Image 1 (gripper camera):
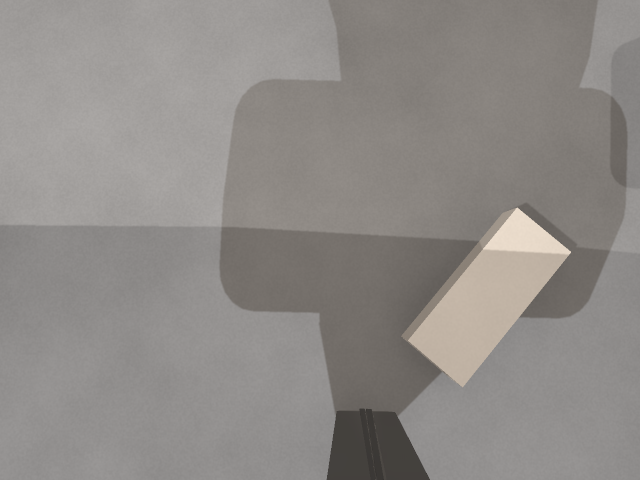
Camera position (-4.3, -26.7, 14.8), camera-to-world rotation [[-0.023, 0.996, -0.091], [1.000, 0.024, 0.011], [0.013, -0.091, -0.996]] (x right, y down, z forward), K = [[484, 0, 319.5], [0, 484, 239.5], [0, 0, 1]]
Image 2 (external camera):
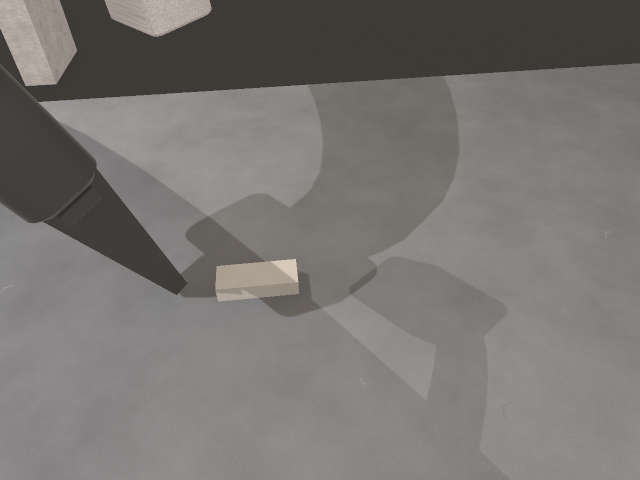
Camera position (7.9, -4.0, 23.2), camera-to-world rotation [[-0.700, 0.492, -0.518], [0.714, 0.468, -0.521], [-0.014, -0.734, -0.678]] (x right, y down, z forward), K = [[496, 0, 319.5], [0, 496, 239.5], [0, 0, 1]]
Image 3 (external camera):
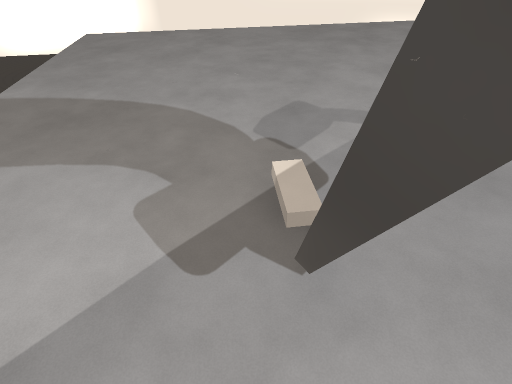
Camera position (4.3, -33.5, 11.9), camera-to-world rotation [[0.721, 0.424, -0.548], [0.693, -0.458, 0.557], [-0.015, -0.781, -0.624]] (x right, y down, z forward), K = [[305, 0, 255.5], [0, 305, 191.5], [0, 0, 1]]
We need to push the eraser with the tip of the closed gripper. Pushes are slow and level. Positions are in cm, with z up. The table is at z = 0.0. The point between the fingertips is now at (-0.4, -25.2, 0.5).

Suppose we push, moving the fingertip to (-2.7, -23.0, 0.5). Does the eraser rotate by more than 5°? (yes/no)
no

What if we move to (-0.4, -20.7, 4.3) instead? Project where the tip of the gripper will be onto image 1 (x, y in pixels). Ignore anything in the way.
(596, 476)

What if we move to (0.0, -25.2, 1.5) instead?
(368, 446)
